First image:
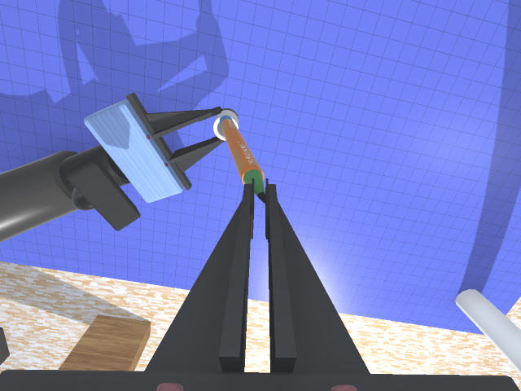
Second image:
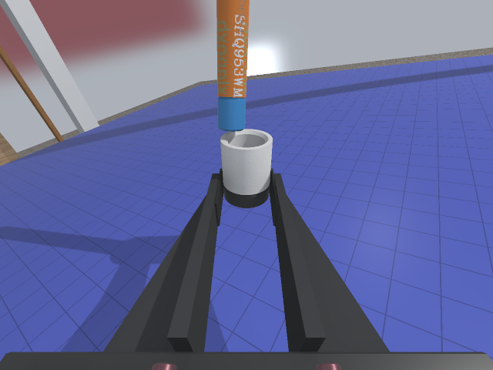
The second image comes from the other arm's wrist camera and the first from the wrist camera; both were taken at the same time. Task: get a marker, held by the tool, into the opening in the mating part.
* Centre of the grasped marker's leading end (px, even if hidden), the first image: (225, 121)
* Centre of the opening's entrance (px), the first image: (225, 128)
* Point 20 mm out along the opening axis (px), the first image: (224, 135)
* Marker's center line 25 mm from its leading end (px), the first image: (229, 129)
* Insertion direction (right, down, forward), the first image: [-0.06, -0.54, 0.84]
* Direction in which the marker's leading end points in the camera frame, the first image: [-0.24, -0.51, 0.83]
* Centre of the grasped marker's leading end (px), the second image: (231, 129)
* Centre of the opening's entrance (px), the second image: (246, 138)
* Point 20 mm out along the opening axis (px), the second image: (246, 92)
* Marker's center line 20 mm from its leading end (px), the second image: (232, 82)
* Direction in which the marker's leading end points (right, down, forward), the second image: [-0.04, 0.91, 0.41]
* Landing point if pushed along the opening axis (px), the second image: (231, 135)
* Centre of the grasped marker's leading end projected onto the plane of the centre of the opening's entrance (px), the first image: (226, 120)
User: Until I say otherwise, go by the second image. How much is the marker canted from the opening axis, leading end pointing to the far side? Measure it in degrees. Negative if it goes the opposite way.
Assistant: -10
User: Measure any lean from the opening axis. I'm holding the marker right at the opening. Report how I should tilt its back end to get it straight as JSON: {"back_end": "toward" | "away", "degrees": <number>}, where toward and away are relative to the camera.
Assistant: {"back_end": "toward", "degrees": 10}
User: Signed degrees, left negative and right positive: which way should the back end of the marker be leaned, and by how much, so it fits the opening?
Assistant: -3°
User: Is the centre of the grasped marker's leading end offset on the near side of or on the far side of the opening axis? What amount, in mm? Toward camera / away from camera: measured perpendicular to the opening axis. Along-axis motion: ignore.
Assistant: 4 mm to the far side
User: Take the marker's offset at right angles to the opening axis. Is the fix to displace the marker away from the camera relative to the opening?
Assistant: No
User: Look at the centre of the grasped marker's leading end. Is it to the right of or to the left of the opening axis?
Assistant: Left
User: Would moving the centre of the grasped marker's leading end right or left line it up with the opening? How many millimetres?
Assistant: 7 mm right
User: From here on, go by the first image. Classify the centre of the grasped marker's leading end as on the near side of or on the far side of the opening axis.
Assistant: Near side
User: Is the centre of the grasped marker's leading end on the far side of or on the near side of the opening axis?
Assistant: Near side
